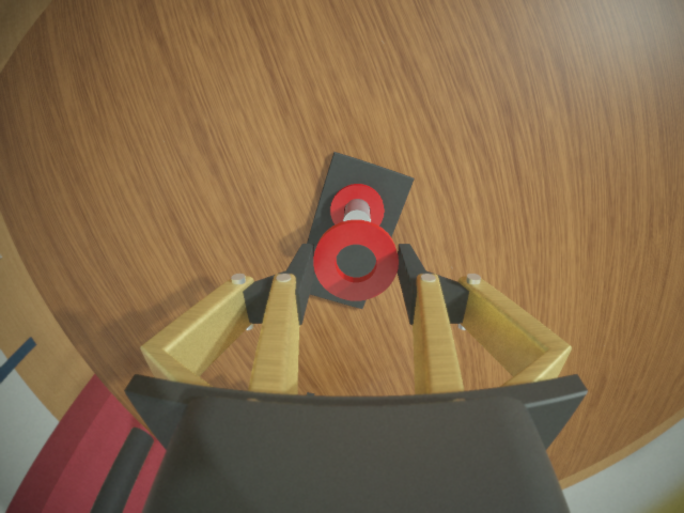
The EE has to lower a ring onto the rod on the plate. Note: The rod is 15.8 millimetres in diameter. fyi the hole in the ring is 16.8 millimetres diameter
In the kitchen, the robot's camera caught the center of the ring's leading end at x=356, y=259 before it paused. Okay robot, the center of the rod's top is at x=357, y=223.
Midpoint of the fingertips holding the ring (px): x=356, y=257
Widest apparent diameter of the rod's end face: 28 px
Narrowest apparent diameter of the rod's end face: 26 px
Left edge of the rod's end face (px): x=343, y=223
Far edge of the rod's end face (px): x=356, y=236
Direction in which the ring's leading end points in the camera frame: [0.01, -0.39, 0.92]
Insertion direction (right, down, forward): [0.01, -0.43, 0.90]
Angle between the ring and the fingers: 3°
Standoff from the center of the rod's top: 50 mm
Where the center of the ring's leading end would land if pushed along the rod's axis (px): x=356, y=221
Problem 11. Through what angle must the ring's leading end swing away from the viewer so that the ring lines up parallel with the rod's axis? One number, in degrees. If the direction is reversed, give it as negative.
-3
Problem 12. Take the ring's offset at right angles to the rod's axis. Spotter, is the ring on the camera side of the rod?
Yes
